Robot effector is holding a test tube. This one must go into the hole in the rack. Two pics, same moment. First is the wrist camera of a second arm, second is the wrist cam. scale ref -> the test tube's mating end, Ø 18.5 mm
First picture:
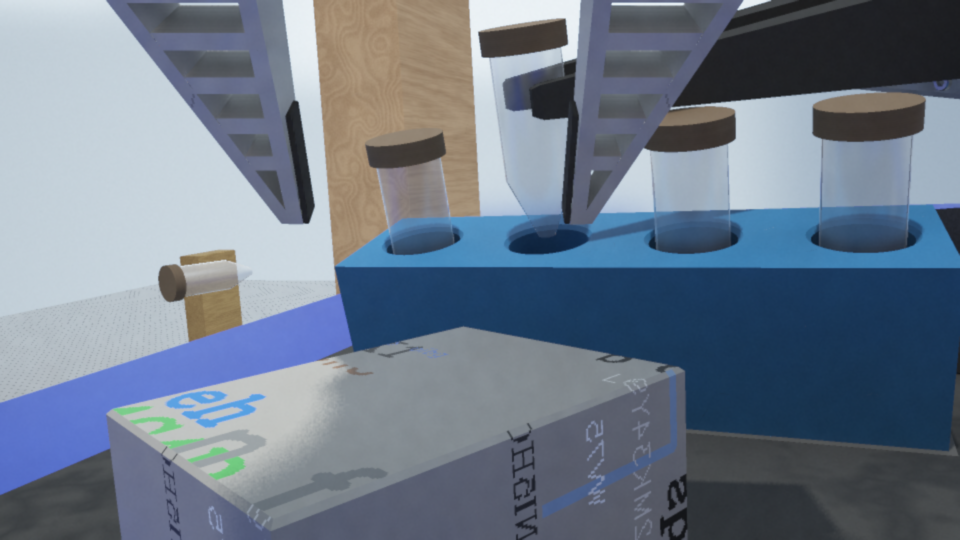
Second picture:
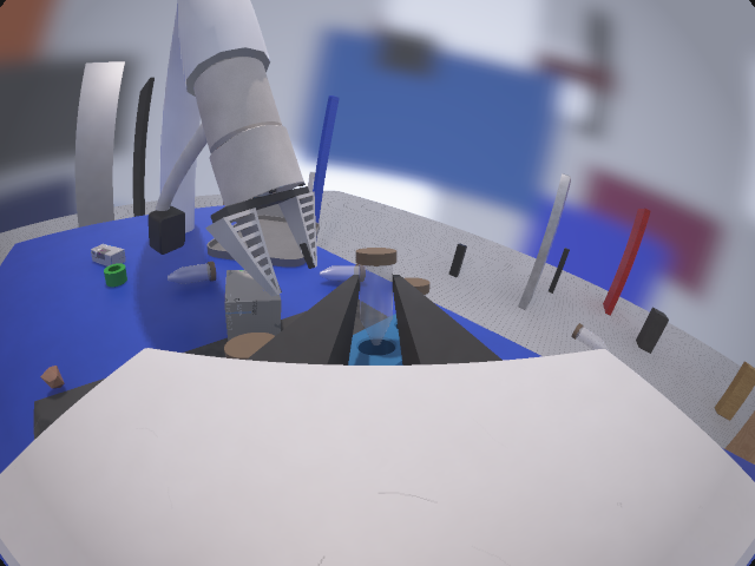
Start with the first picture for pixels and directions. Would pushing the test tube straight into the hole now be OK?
Yes. It's lined up and straight, so slide it straight in.
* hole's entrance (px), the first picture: (547, 238)
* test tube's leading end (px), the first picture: (547, 234)
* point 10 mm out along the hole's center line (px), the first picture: (543, 203)
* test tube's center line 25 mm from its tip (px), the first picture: (536, 145)
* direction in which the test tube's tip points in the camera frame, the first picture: [0.15, 0.93, 0.35]
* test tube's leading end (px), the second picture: (376, 343)
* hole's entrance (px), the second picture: (376, 345)
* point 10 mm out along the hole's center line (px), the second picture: (376, 330)
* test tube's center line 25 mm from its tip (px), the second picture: (376, 304)
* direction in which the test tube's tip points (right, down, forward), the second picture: [0.00, 0.96, 0.27]
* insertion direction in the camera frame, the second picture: [0.00, 0.96, 0.27]
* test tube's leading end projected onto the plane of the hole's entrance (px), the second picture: (376, 345)
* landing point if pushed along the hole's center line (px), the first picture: (547, 238)
